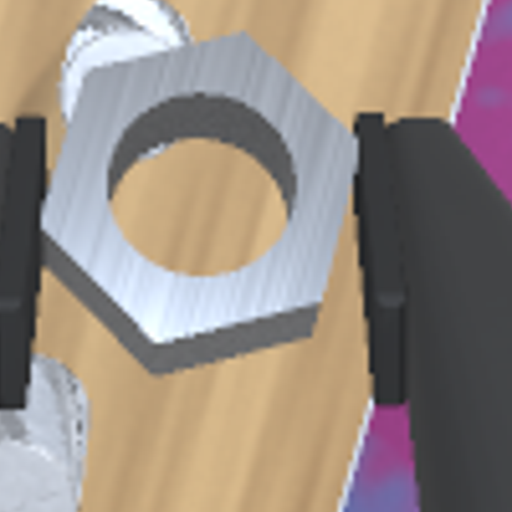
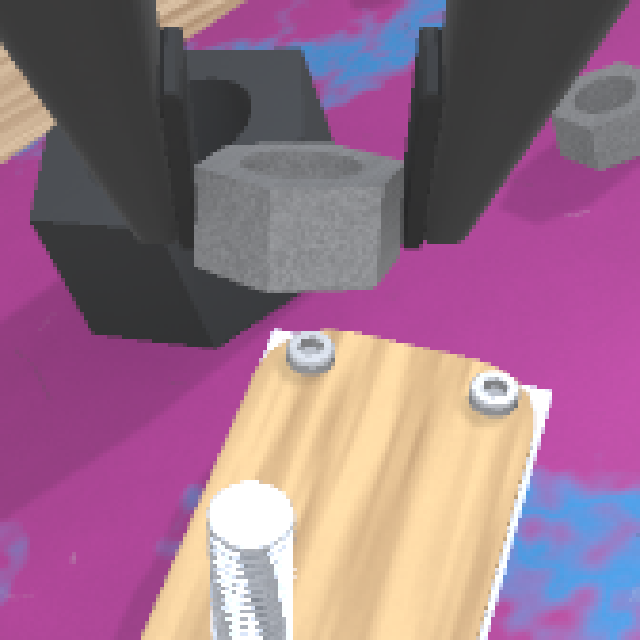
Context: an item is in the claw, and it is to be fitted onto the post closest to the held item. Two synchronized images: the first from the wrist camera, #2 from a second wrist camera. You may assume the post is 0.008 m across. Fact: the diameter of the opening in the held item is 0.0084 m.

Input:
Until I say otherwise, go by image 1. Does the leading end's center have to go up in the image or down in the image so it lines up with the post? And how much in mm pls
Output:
up, 2.2 mm
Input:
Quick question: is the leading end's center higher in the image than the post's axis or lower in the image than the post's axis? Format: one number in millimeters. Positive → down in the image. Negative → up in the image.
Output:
2.2
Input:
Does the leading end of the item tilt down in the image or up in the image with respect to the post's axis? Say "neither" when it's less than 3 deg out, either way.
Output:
down
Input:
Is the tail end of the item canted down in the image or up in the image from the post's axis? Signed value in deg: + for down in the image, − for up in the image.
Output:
-25
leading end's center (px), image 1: (197, 225)
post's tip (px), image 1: (126, 95)
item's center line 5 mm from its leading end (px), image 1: (200, 195)
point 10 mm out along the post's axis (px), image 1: (124, 119)
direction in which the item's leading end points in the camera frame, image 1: [-0.04, 0.41, 0.91]
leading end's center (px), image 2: (298, 264)
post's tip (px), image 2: (250, 514)
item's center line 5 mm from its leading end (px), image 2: (301, 191)
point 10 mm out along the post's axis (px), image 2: (249, 437)
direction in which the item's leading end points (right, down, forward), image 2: [-0.04, 0.86, 0.51]
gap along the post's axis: 30.3 mm
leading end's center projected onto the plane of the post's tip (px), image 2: (292, 534)
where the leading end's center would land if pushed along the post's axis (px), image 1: (192, 134)
